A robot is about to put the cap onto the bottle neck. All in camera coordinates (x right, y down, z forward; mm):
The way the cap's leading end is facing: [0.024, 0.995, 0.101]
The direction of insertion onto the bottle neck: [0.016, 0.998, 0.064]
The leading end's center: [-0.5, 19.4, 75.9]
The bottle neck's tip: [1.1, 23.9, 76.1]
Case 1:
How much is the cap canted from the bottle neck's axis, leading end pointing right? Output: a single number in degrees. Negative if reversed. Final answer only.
0
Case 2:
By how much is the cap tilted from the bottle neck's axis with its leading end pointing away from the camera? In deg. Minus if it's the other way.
2
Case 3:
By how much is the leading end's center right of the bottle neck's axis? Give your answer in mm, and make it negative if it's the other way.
-2
